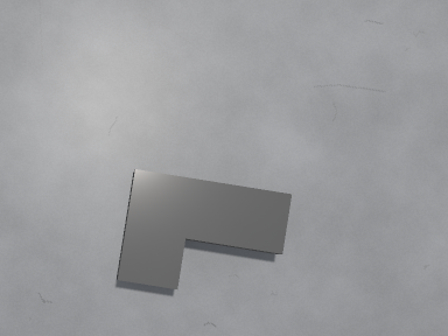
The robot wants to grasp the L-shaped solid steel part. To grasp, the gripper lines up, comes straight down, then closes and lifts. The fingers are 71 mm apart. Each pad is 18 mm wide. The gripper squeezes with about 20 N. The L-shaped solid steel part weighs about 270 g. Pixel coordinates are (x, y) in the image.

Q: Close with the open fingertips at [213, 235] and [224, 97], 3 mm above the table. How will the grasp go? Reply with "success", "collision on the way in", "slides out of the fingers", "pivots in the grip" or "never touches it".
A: collision on the way in
